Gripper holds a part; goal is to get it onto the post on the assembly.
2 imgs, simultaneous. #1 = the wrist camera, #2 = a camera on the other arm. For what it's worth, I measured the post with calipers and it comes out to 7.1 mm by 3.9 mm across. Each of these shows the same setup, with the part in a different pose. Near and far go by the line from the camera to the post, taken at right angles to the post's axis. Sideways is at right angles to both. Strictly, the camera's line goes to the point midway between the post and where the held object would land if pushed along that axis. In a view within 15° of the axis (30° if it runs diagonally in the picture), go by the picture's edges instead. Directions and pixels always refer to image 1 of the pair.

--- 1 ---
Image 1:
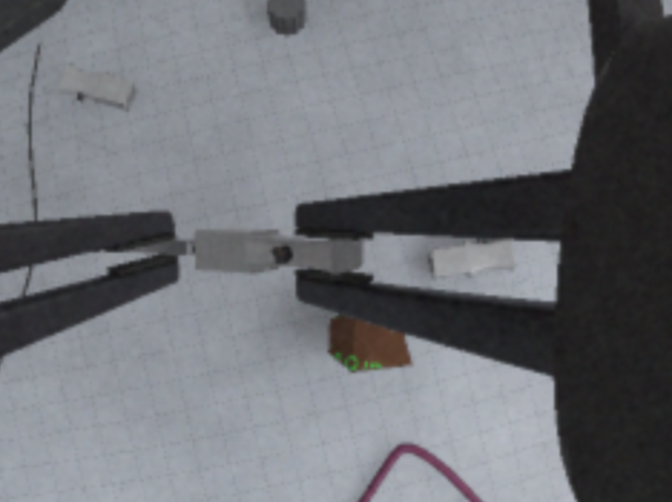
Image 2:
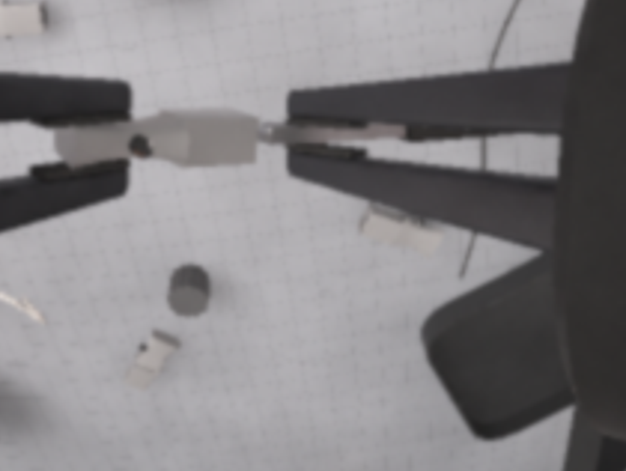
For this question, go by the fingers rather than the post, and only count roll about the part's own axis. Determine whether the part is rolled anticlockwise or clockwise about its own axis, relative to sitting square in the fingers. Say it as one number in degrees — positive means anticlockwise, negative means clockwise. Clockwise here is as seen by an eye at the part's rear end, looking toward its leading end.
0.0
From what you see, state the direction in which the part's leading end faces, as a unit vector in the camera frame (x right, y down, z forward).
[-0.85, 0.00, 0.53]

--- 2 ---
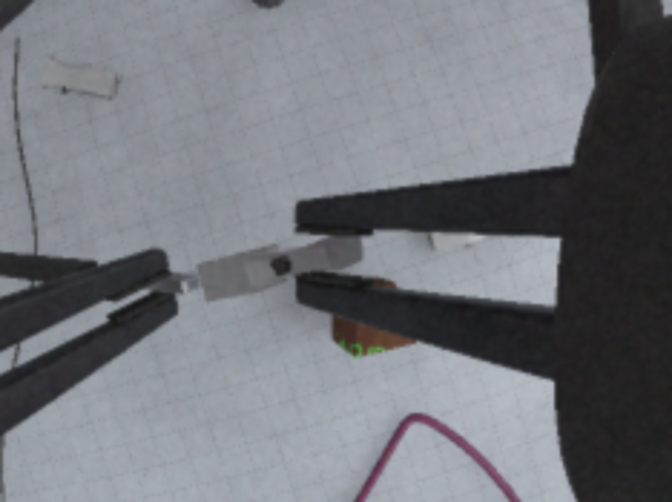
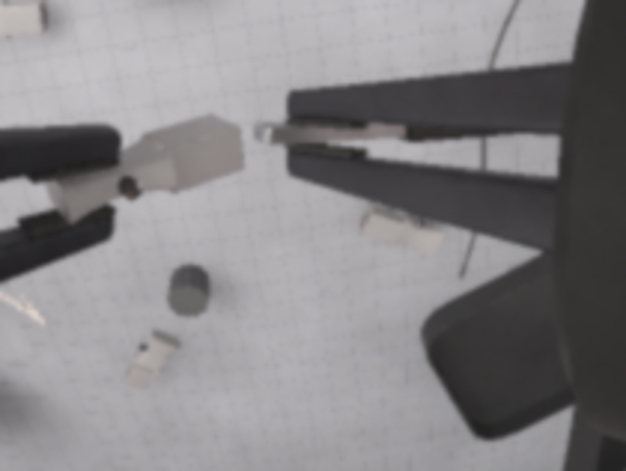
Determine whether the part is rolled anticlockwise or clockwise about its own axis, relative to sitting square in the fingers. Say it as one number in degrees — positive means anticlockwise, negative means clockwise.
5.7
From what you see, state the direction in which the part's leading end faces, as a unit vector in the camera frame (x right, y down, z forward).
[-0.79, 0.24, 0.57]

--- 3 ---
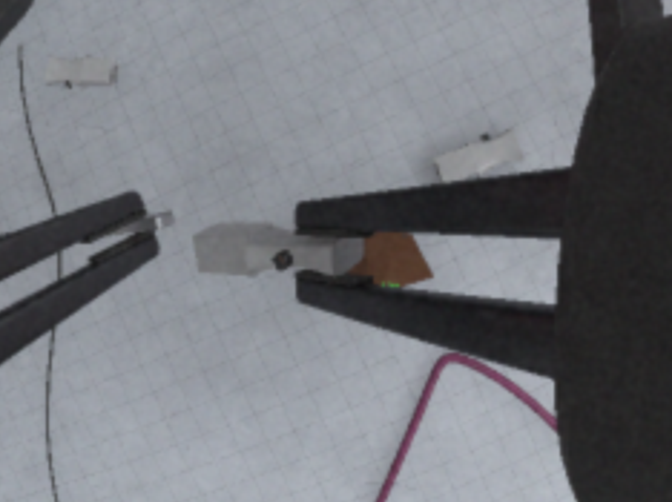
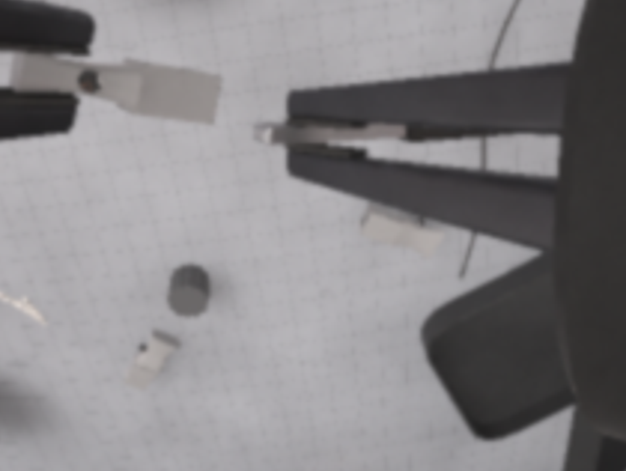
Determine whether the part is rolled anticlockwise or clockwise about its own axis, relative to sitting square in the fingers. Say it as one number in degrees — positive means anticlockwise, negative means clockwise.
13.9
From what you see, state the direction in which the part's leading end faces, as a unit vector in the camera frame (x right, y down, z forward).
[-0.85, 0.00, 0.53]

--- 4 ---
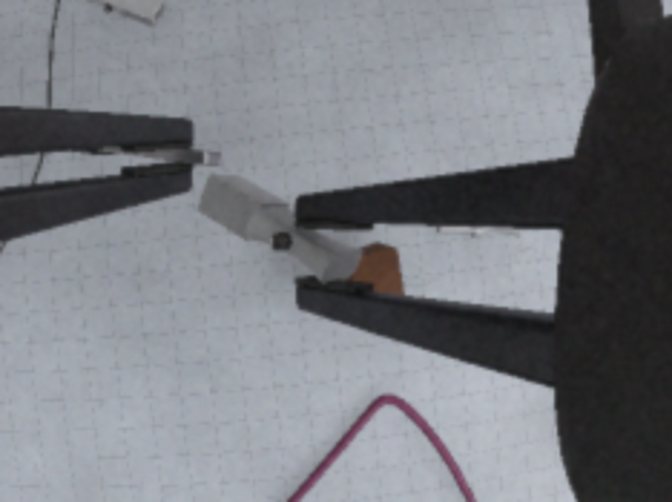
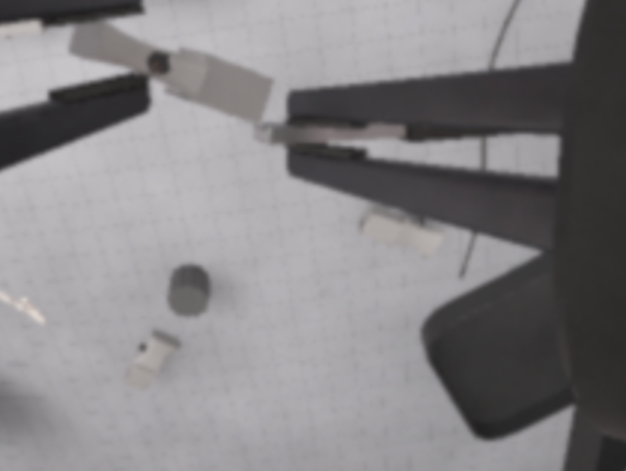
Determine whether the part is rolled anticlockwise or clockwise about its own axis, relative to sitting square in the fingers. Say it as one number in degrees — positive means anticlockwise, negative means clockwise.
-0.2
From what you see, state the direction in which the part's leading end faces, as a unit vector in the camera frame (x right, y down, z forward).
[-0.76, -0.44, 0.48]

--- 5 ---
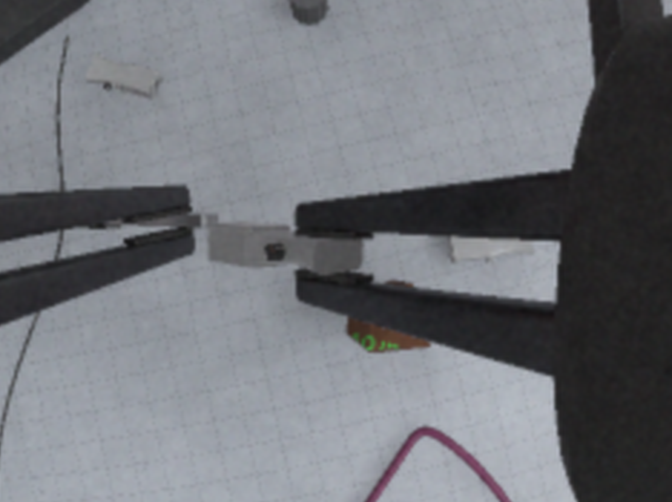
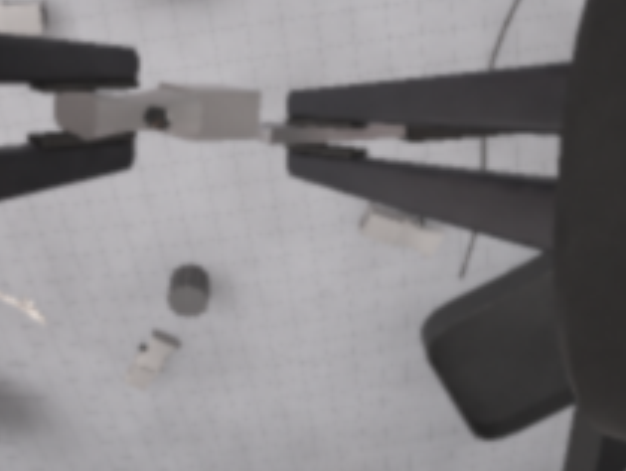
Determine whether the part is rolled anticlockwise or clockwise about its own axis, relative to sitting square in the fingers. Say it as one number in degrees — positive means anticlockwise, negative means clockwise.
-0.2
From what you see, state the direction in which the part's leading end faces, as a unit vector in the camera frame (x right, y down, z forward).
[-0.69, -0.05, 0.72]

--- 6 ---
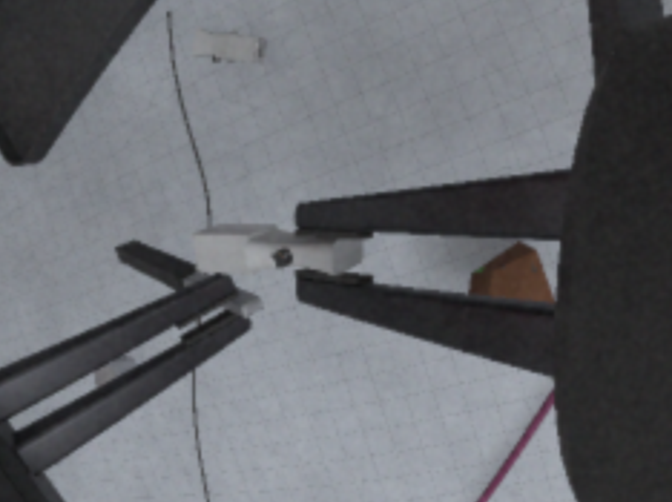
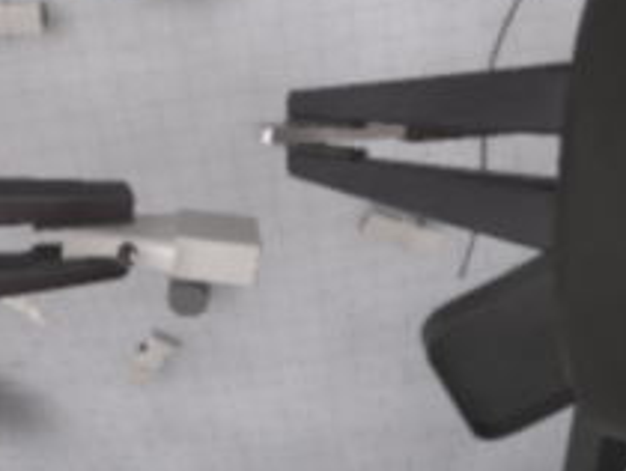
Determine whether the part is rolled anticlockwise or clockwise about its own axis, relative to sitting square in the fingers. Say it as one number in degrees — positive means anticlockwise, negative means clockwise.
8.9
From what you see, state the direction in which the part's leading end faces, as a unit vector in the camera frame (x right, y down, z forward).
[-0.85, 0.00, 0.53]
